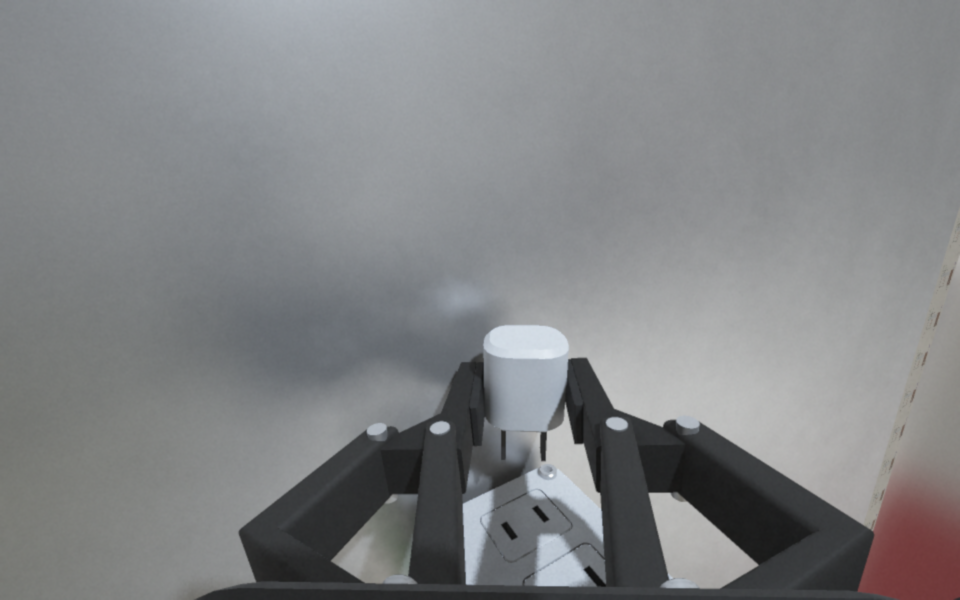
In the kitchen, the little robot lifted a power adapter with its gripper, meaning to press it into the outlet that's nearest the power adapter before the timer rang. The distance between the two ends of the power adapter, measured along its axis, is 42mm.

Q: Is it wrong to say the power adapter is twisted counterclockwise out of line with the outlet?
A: Yes

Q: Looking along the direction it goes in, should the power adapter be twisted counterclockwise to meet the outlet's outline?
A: Yes.

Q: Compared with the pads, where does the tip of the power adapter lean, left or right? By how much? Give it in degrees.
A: 3.8° left

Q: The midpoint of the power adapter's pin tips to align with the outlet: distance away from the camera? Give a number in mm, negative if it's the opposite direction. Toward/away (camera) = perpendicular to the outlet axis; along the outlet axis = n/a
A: -3.6

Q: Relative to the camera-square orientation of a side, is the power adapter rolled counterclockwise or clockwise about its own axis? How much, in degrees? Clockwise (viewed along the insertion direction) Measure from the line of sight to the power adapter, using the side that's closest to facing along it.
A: 2.4° counterclockwise

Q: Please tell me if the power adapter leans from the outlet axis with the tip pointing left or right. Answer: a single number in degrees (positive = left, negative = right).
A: 4.0
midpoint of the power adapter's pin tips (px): (523, 454)
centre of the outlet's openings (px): (525, 522)
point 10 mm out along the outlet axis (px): (523, 498)
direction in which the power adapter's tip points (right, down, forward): [0.02, 0.94, 0.34]
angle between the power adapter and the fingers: 89.0°
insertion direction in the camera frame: [0.09, 0.94, 0.32]
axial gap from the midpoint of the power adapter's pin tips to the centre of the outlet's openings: 24.7 mm
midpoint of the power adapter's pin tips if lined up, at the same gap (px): (521, 462)
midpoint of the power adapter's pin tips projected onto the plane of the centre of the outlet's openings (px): (526, 513)
